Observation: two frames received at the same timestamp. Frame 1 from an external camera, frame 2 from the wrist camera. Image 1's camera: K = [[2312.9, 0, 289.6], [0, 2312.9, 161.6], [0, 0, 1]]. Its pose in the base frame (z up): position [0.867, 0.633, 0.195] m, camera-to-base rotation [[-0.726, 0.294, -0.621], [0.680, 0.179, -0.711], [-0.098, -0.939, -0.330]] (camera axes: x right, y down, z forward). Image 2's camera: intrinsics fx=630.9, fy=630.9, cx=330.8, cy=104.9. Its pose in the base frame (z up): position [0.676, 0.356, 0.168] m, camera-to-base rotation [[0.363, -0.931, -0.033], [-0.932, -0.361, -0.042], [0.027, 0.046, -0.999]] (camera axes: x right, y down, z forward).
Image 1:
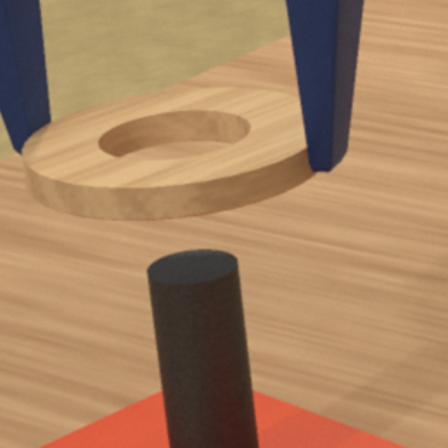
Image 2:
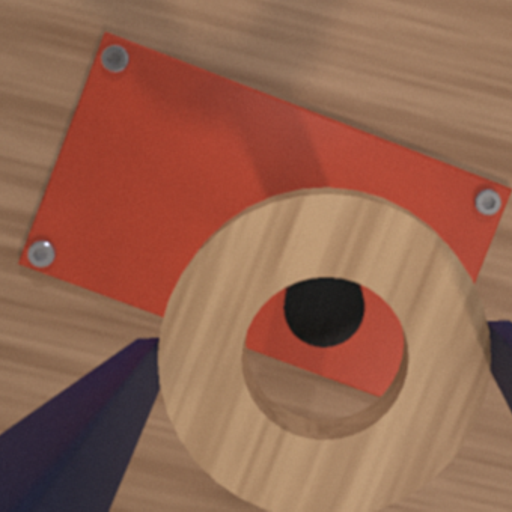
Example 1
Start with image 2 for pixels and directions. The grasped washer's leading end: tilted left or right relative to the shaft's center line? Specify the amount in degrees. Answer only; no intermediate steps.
0 deg
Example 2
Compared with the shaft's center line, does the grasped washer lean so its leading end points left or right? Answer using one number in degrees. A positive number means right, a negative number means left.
0
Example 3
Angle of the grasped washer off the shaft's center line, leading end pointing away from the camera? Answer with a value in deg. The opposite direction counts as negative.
0
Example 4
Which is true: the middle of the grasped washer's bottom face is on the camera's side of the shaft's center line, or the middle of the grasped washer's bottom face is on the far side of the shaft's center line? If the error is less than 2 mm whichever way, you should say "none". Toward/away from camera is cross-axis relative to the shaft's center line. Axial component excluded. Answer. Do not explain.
none
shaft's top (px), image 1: (192, 266)
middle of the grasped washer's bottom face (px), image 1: (178, 166)
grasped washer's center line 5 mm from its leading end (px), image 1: (175, 138)
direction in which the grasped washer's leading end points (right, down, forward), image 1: [0.09, 0.94, 0.32]
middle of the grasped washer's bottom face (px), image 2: (324, 343)
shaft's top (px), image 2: (324, 307)
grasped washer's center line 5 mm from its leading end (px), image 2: (325, 356)
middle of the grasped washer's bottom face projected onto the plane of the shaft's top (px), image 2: (323, 302)
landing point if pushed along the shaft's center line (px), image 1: (190, 268)
